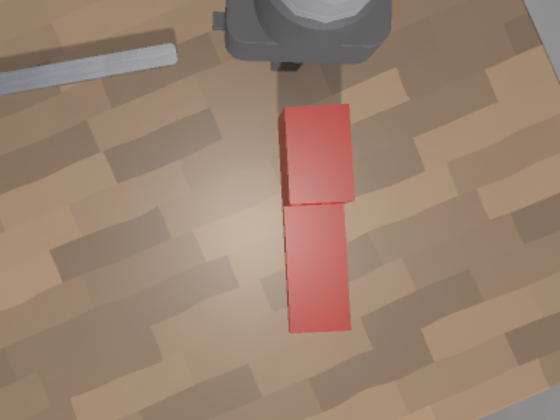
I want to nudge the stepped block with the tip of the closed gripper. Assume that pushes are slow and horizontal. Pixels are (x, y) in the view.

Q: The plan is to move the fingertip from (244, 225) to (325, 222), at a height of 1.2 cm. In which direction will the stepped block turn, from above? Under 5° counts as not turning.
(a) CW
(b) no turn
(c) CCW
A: c
